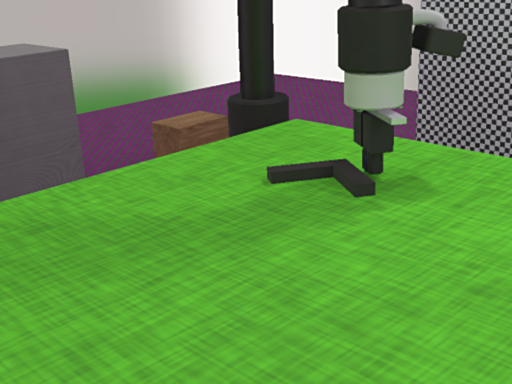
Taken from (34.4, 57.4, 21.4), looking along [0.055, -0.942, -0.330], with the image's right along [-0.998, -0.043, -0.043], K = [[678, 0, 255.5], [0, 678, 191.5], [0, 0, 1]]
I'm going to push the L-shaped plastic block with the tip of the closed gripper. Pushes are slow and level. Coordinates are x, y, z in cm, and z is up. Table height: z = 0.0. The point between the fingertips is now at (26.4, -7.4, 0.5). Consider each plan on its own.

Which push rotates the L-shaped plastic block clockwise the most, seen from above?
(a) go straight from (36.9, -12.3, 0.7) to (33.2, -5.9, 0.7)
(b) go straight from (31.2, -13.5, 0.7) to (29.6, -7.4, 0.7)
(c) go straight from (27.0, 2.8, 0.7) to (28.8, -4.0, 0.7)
(b)

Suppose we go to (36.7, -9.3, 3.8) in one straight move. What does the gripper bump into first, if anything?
The L-shaped plastic block

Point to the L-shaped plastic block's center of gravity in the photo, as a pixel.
(327, 174)

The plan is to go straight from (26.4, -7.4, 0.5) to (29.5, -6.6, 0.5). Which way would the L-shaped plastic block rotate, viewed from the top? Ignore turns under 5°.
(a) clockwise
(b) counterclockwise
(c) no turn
c

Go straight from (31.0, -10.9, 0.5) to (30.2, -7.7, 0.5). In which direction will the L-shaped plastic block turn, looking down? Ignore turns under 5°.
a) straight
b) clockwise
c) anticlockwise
b

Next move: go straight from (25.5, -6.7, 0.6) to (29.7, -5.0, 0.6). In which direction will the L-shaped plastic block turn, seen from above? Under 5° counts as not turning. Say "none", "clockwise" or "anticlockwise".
clockwise

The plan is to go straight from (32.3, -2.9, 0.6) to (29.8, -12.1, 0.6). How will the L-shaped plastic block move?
It slides, and turns clockwise by about 30° (seen from above).

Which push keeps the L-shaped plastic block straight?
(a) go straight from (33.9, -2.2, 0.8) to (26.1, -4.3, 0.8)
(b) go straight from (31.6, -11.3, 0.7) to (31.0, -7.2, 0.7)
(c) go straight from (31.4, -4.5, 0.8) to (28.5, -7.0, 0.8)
(b)

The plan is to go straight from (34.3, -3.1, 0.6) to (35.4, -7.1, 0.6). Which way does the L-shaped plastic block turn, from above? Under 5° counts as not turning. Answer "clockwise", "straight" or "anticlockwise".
clockwise
